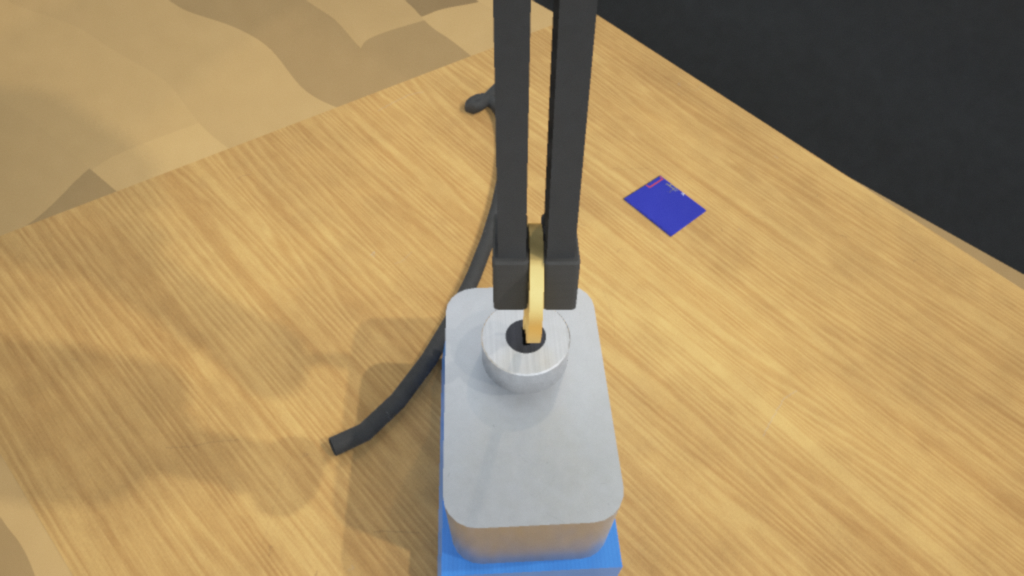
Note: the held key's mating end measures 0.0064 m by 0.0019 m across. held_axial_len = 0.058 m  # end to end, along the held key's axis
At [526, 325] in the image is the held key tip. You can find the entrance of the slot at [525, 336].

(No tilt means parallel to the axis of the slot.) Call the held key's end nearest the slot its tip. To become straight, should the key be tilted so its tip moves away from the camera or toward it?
It should be tilted so its tip moves toward the camera.
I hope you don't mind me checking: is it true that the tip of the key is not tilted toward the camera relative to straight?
Yes
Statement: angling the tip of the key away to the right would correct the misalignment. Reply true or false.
true
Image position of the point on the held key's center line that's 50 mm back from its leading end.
[534, 275]
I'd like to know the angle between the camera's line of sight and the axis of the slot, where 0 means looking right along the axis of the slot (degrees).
34°
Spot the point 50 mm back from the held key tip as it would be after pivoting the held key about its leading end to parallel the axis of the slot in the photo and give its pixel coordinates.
[531, 203]
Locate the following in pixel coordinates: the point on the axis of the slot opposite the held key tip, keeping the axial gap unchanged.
[526, 325]
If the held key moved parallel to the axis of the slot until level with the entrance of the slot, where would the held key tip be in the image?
[525, 336]
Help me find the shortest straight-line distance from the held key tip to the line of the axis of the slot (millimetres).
0.1 mm
